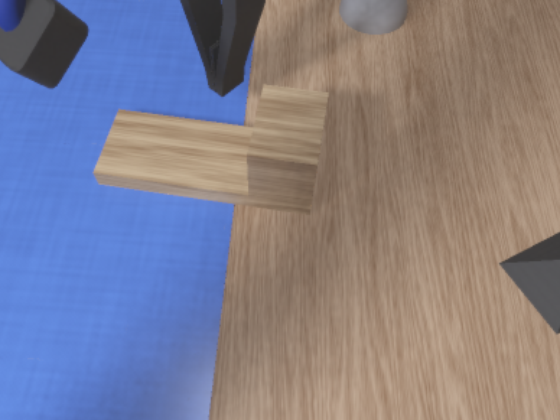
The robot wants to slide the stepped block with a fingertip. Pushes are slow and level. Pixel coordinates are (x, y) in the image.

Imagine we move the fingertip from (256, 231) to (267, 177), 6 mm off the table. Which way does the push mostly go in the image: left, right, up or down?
up

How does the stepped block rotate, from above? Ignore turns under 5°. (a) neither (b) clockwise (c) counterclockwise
c
